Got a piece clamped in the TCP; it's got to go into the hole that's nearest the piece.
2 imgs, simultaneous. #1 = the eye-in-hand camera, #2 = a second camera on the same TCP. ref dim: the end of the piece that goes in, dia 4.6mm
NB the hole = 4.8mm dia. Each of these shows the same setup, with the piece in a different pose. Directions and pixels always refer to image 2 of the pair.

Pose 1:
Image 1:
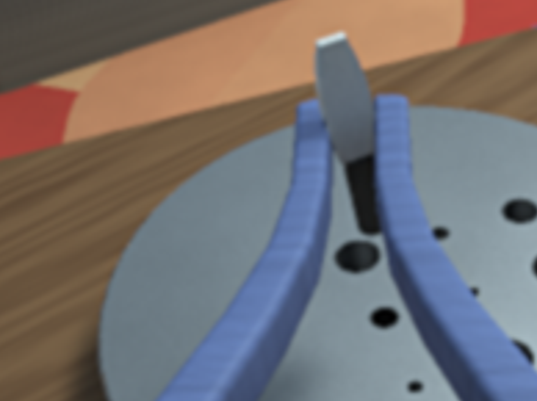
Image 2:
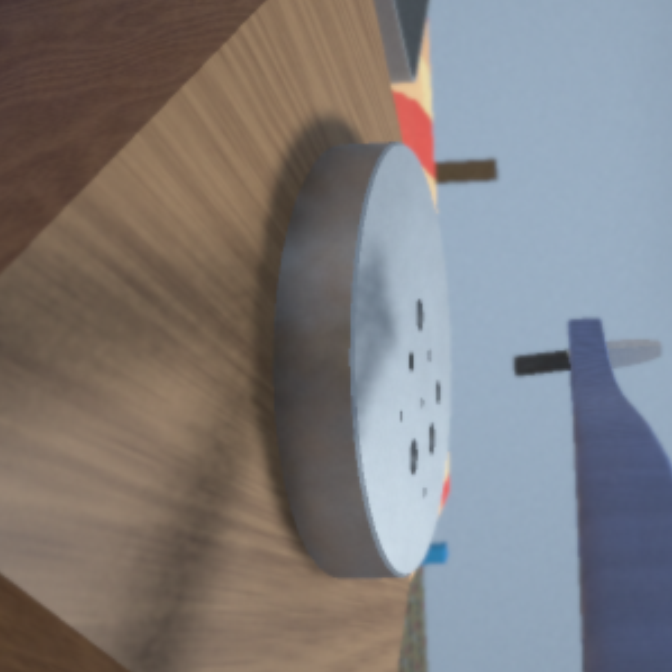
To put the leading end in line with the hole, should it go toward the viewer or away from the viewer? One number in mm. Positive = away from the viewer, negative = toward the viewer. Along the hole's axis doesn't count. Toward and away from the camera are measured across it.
+3.1
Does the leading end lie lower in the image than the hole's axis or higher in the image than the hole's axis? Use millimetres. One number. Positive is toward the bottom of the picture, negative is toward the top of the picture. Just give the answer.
+2.0
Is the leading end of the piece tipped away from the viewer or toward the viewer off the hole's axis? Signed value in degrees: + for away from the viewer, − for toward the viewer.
+2
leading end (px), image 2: (514, 366)

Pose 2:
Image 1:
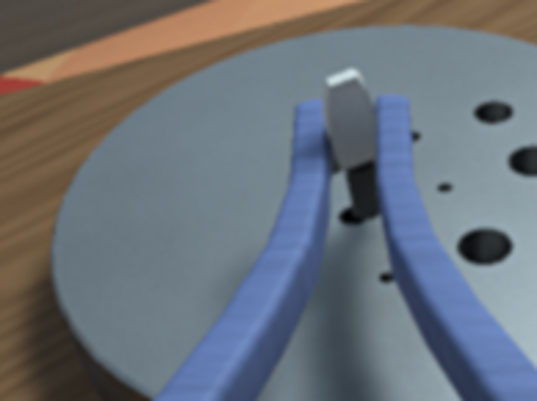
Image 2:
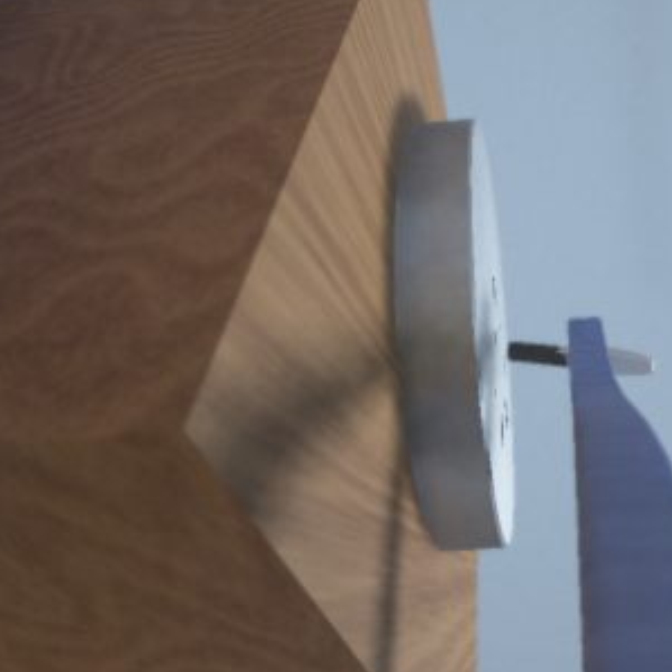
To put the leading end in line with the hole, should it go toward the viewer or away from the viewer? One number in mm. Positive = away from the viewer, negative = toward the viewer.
+0.7
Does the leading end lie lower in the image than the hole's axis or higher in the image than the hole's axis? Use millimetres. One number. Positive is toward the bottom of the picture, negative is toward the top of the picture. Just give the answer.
+3.3
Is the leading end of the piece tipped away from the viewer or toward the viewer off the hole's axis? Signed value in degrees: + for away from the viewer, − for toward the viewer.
+17
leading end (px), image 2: (509, 350)

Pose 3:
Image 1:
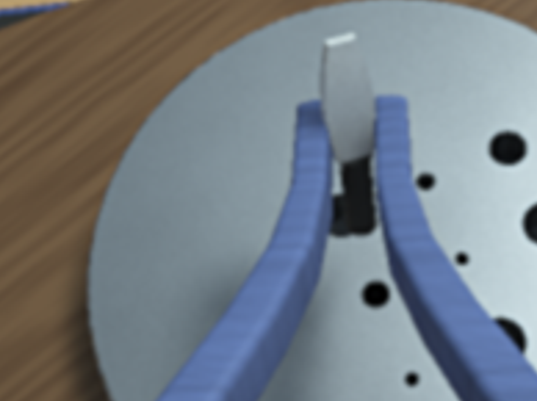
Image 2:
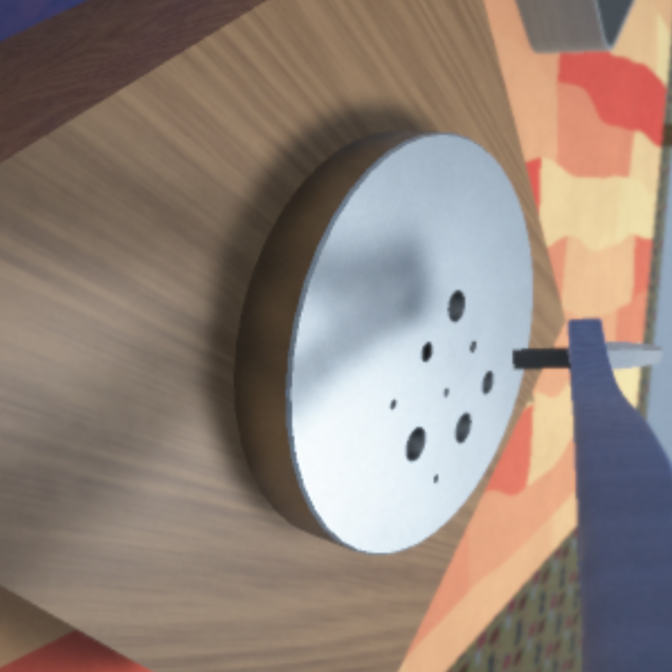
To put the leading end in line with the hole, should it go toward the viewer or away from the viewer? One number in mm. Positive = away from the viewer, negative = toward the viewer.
-2.8
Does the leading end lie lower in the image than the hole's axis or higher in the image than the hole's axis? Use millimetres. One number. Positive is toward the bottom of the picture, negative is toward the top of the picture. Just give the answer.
-2.1
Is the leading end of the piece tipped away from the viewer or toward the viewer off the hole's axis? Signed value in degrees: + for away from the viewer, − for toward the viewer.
-21
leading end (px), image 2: (513, 359)
